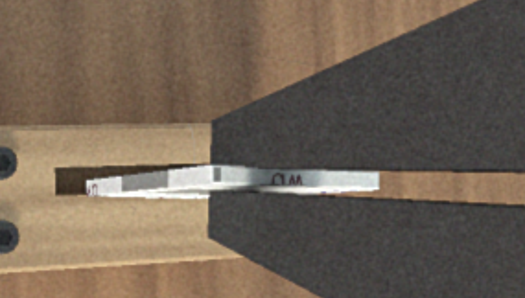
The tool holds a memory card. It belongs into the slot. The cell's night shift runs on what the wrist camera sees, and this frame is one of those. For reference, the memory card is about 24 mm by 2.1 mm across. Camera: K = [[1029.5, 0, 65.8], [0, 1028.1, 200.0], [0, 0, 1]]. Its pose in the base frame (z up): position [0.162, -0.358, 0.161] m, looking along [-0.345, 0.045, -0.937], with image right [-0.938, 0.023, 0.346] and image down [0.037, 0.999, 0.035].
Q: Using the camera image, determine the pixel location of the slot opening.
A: (135,179)
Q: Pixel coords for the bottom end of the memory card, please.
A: (160,190)
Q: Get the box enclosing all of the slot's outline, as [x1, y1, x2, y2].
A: [54, 162, 212, 196]
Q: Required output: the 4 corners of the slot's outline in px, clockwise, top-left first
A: (54,167), (211,162), (212,190), (55,196)
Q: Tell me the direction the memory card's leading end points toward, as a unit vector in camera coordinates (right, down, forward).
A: [-0.42, 0.04, 0.91]
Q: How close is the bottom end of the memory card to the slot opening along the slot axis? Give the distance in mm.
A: 9.1 mm
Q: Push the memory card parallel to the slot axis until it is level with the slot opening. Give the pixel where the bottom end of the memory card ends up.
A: (134,188)
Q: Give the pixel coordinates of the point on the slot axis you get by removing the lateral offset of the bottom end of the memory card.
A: (161,180)
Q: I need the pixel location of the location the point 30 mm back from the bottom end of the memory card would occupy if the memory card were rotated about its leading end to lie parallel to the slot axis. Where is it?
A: (271,197)
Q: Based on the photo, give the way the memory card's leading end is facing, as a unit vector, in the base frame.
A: [0.08, 0.07, -0.99]
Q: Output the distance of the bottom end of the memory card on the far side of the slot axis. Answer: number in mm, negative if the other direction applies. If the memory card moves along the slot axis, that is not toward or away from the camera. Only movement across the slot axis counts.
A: -0.1
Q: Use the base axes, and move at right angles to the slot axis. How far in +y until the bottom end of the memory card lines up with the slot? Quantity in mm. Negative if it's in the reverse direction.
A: -1.5
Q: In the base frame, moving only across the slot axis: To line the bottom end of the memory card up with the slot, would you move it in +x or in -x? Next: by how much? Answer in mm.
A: -x, 0.2 mm
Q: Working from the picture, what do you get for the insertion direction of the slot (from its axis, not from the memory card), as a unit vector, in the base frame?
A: [0.00, 0.00, -1.00]
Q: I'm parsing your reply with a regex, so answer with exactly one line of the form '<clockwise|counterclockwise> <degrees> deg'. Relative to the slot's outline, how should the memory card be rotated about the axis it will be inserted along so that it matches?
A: counterclockwise 3 deg
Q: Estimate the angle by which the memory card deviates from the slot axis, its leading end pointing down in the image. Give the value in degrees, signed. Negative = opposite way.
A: +4
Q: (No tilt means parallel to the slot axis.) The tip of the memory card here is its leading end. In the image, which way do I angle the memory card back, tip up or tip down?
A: Tip up
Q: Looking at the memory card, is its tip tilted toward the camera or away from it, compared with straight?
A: toward
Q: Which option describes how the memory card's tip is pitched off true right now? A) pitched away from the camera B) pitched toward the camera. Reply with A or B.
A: B
